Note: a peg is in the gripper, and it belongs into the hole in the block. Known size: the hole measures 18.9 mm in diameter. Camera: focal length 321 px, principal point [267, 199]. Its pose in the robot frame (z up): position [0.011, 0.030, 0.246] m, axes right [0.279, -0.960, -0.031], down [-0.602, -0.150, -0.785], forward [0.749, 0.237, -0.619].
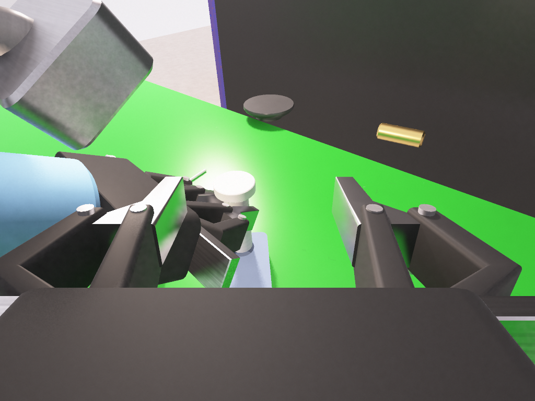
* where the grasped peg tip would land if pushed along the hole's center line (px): [241, 247]
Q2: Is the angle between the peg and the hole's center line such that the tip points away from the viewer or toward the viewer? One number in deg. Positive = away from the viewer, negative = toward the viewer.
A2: 0
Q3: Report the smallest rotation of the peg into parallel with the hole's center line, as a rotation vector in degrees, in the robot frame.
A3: [0, 0, 0]
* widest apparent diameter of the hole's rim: 25 px
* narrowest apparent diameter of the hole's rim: 18 px
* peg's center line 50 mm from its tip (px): [235, 191]
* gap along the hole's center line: 0.0033 m
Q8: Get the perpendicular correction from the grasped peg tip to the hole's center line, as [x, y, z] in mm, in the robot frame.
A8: [0.3, 0.1, 0.0]
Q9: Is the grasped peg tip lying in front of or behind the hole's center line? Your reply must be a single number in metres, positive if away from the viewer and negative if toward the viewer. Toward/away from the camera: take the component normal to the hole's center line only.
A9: -0.0003
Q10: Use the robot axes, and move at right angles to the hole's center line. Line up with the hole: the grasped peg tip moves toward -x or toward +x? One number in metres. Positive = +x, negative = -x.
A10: 0.0003
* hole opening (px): [241, 247]
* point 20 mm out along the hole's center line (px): [239, 228]
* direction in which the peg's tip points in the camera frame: [0.03, 0.78, 0.62]
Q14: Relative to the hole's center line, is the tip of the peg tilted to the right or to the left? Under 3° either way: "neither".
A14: neither
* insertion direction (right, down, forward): [0.03, 0.78, 0.62]
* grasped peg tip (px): [241, 244]
